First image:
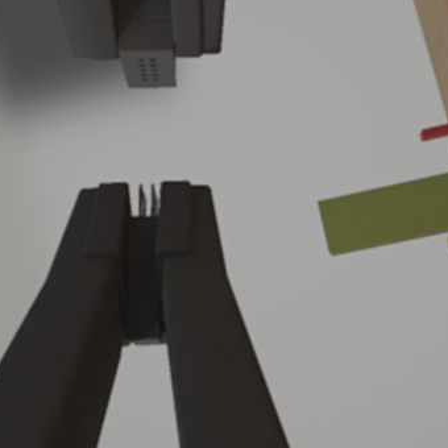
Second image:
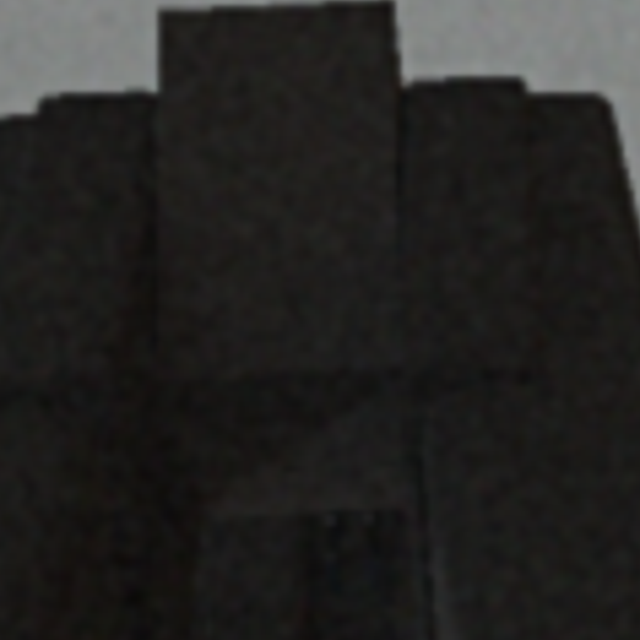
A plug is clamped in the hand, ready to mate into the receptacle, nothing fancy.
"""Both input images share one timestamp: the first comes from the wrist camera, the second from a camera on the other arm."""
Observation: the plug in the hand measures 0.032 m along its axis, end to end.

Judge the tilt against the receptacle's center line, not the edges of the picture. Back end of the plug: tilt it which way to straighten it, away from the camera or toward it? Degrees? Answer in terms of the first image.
Away from the camera, 3°
